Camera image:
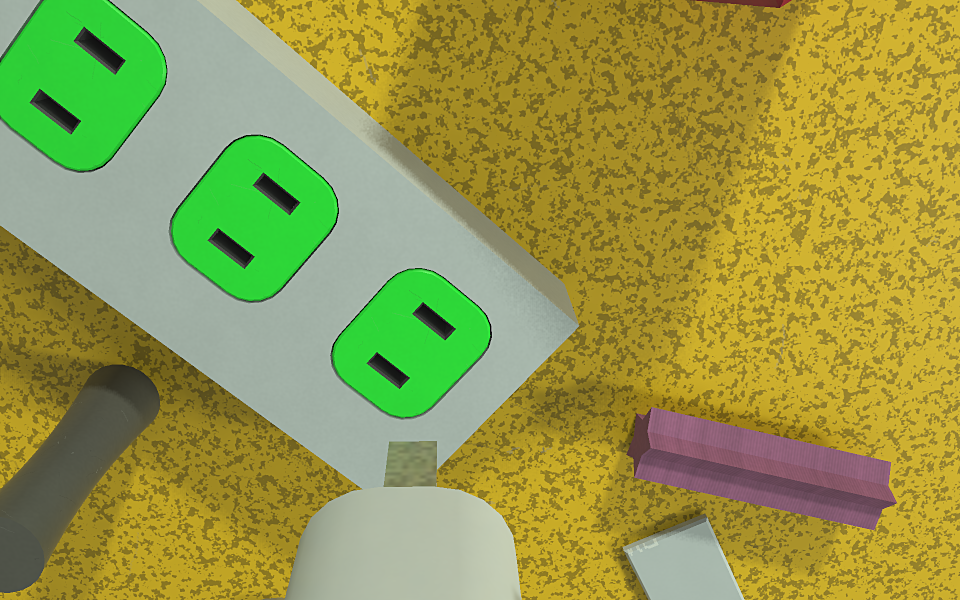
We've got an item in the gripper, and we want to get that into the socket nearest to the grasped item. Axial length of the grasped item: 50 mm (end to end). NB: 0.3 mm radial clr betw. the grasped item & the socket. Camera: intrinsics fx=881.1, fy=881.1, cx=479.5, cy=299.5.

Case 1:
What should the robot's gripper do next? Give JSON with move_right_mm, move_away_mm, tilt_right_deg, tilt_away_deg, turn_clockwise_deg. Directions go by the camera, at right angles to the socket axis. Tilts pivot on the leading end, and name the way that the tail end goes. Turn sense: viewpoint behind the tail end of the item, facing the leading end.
{"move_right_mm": -2.7, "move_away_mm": -2.1, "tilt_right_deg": -1, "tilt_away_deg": 0, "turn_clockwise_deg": 41}
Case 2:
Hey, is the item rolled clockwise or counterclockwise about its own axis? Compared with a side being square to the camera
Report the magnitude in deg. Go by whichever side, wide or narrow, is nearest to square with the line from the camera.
counterclockwise, 4.0°
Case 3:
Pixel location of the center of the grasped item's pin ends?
(414, 486)
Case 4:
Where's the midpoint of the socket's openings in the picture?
(410, 346)
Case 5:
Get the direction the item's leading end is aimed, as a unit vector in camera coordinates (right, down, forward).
[-0.04, -0.35, 0.94]
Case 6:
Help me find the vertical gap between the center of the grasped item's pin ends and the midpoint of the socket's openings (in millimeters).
43 mm
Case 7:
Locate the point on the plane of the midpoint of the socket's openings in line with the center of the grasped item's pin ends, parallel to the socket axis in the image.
(424, 358)
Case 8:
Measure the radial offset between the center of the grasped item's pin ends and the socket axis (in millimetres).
3 mm
